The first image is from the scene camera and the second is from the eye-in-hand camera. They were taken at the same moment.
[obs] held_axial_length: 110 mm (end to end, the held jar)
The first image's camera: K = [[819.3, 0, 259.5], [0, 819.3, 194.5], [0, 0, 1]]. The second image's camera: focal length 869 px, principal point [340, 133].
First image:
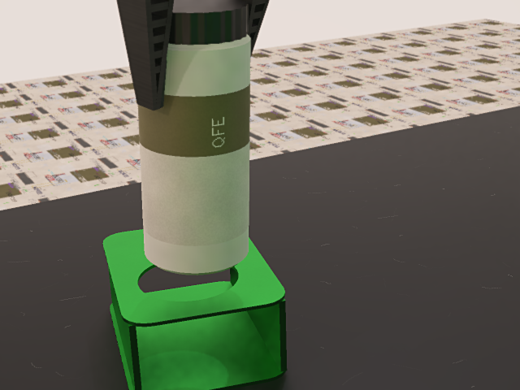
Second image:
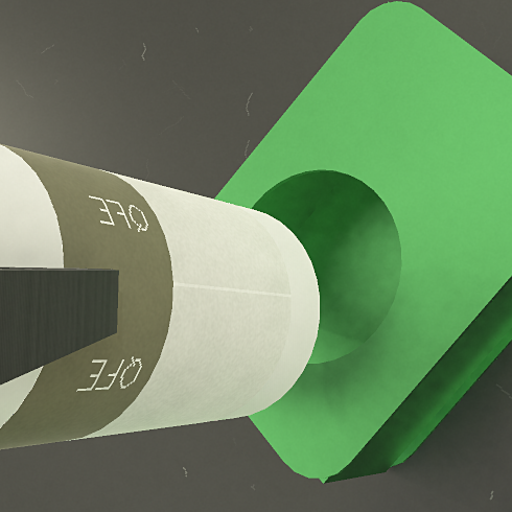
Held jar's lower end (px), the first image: [196, 252]
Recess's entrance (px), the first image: [188, 277]
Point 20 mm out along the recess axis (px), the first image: [185, 238]
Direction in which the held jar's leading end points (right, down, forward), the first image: [-0.01, 0.92, 0.38]
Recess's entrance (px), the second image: [311, 263]
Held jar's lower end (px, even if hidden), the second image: [233, 310]
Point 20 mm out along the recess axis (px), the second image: [270, 251]
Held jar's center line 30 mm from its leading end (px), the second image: [150, 305]
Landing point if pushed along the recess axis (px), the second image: [276, 317]
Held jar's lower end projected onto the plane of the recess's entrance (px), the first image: [199, 291]
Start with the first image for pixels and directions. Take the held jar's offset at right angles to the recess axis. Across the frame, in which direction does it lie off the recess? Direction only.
right
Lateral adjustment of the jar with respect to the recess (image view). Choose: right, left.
Left
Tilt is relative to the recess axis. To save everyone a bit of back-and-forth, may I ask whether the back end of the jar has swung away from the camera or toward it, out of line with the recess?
Toward
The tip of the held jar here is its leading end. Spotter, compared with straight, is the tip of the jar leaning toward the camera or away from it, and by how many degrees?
Away from the camera, 2°
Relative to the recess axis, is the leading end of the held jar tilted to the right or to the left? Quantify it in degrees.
Left, 2 degrees
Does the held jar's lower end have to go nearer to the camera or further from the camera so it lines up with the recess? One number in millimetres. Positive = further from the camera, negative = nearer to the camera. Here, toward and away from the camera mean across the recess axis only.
15.3
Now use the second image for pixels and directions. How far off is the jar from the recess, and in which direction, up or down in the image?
14.6 mm down
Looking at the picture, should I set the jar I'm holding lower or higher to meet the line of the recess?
higher
